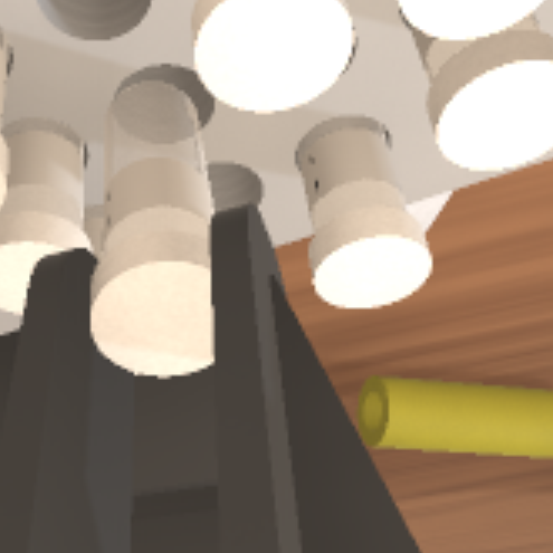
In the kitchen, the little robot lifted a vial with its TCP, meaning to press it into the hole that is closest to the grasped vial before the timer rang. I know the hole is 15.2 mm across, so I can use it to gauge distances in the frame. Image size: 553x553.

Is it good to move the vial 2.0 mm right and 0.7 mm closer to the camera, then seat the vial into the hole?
Not yet. Tilt the vial's tail end 13° farther from the camera, pivoting on its tip. Then make that move, and guide it straight in.
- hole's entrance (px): [163, 106]
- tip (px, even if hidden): [151, 122]
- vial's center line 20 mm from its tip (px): [157, 197]
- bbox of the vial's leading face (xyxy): [109, 83, 193, 158]
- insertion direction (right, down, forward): [-0.05, -0.80, 0.59]
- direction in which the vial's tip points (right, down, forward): [-0.05, -0.64, 0.76]
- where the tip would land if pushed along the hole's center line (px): [150, 110]
